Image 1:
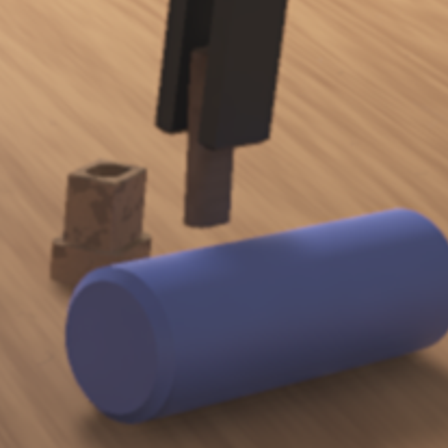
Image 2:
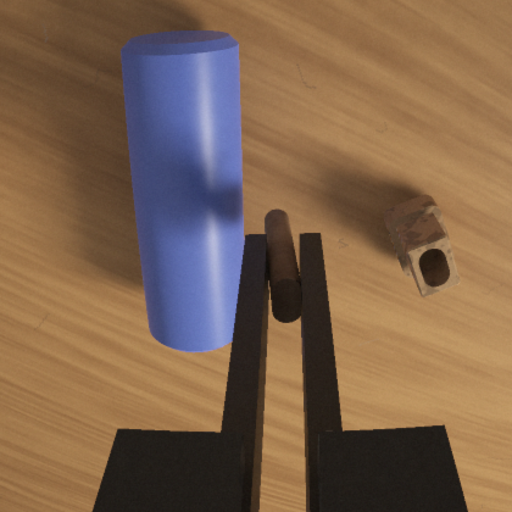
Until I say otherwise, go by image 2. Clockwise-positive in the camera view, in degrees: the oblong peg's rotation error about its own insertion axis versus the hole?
21°

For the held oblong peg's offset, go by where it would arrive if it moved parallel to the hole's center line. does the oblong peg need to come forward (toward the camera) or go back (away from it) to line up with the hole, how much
back, 23.5 mm

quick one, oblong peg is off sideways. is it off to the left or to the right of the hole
to the left

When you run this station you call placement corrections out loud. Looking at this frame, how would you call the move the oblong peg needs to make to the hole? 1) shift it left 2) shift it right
2

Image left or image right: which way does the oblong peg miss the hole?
Image left

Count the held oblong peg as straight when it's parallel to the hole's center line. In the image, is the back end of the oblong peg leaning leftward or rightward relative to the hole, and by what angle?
Rightward, 3°

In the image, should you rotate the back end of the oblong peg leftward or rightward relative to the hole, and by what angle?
Leftward, 3°
